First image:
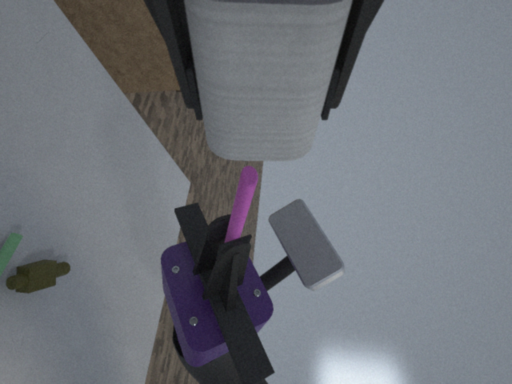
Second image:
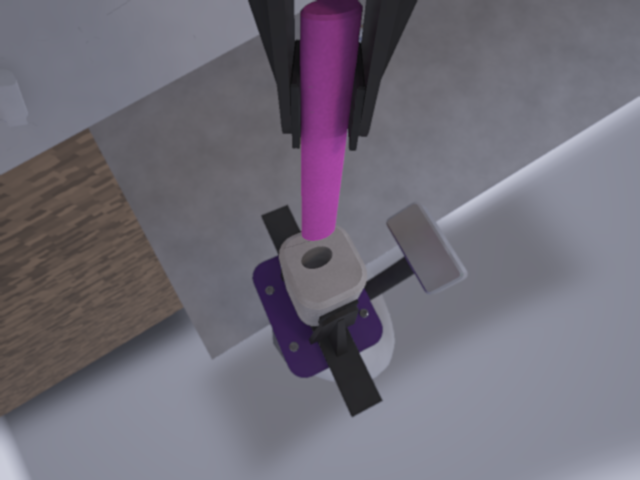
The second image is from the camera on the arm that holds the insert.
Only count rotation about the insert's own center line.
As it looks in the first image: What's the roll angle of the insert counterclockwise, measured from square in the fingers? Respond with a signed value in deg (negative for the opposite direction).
-27
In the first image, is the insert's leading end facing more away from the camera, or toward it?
toward
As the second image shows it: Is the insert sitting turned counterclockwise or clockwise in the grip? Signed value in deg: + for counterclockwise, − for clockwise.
27
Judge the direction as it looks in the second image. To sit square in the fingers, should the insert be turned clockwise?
yes
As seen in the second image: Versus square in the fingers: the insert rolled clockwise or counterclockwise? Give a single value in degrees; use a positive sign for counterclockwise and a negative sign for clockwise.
27
